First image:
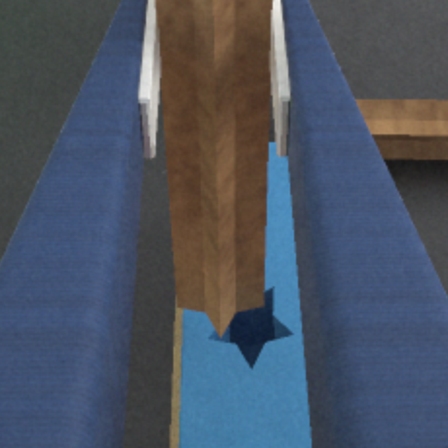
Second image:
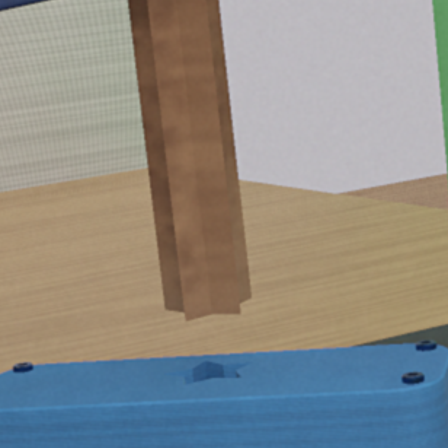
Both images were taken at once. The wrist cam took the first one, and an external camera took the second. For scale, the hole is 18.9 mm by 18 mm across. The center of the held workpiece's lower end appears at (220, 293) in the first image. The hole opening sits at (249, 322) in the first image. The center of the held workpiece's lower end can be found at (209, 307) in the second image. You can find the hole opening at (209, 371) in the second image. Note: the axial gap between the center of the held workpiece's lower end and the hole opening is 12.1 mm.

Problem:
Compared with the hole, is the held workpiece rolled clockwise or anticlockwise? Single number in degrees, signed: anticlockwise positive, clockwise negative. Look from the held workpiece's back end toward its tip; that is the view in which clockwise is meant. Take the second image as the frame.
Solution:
0

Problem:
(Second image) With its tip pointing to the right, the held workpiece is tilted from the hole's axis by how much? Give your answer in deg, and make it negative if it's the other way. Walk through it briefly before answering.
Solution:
Tip at (209, 307)
50 mm back along its center line: (182, 67)
If it were straight, that would be at (183, 65)
The difference has a component of 1.5 px to the left
At about 5.0 px/mm, that's 1.5 / 5.0 = 0.3 mm
Its back end leans asin(0.3 / 50) = 0° that way
Answer: 0

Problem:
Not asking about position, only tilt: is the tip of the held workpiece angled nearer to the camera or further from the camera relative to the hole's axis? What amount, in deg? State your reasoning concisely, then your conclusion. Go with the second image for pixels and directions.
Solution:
If it were straight, the held workpiece would be seen about 78° from end-on
It's seen about 74° from end-on
Its back end leans 78 - 74 = 4° nearer to the camera, so its tip points further from the camera
Answer: further, 4°

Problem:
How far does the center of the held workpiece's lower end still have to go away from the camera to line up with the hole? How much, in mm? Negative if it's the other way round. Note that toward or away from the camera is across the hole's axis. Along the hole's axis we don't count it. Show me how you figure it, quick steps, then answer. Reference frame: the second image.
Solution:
The second image: tip at (209, 307), hole at (209, 371)
The first image: tip at (220, 293), hole at (249, 322)
Let g be the gap along the axis, d the offset away from the second image's camera, and s the offset to the right in the second image
s ≈ 1.5 mm
In the second image it looks 13.0 mm out along the axis: 0.97 g + 0.24 d = 13.0
In the first image it looks -5.5 mm across the axis (right is positive): -0.98 d - 0.18 s = -5.5
Solving: g = 12.1 mm, d = 5.3 mm
Answer: -5.3
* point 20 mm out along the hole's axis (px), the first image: (243, 271)
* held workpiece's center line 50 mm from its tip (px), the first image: (217, 134)
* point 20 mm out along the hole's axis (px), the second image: (198, 275)
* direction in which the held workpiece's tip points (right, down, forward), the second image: [0.10, 0.97, 0.21]
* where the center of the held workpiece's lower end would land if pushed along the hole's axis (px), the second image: (216, 364)
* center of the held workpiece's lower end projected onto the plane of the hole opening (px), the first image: (224, 323)

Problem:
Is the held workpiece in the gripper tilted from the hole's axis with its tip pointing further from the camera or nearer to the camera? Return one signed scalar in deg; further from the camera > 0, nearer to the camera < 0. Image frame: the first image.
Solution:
0
